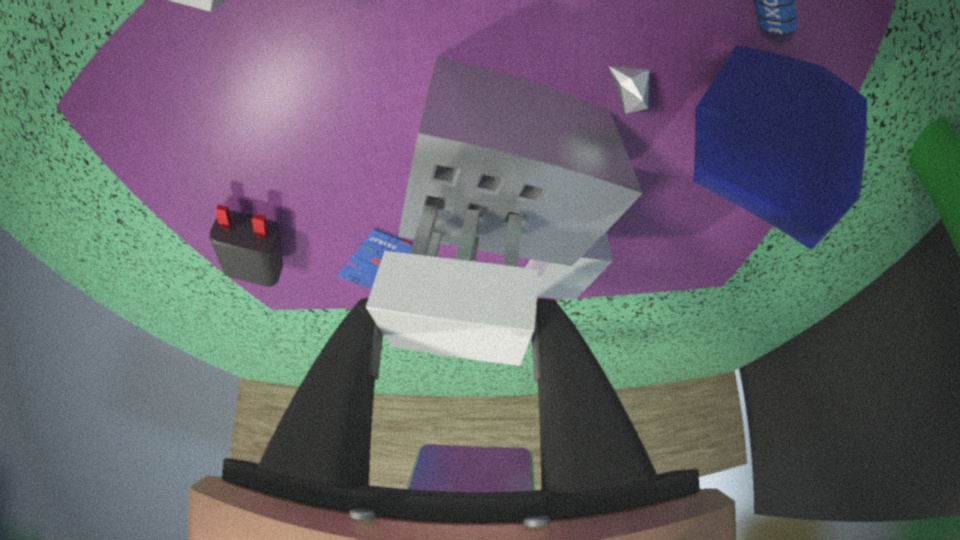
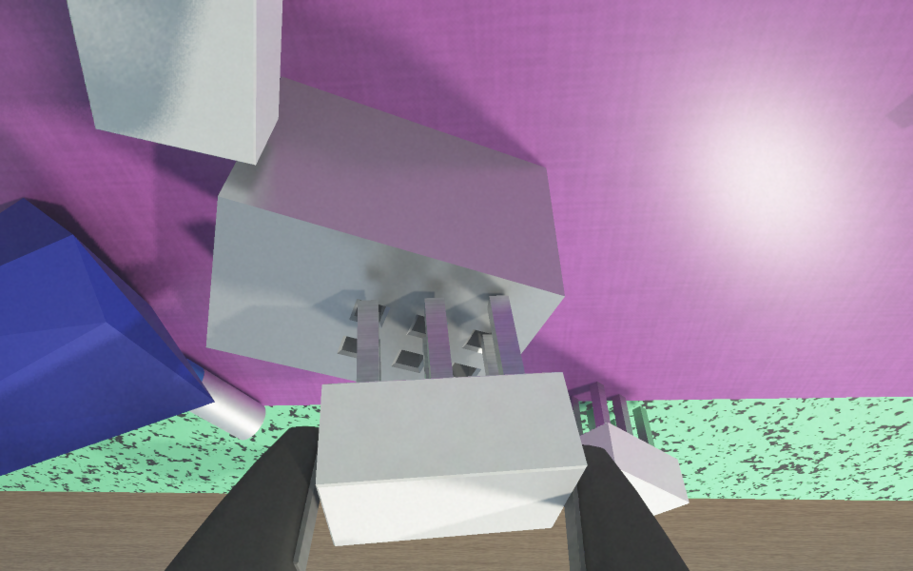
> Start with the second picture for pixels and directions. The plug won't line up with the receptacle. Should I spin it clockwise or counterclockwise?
Spin it 17° clockwise.

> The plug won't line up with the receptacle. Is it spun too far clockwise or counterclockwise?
It's spun 17° too far counterclockwise.

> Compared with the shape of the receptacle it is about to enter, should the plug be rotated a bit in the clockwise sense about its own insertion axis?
Yes

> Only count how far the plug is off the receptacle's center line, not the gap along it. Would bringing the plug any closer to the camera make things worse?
Yes

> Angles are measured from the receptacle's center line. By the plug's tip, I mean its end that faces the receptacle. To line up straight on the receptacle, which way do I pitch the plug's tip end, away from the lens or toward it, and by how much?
Away from the lens, 2°

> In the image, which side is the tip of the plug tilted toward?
Left

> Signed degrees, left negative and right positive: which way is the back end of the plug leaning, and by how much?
+8°

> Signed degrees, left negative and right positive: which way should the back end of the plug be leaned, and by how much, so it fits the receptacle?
-8°

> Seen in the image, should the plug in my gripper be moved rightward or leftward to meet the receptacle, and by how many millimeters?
Leftward, 2.5 mm
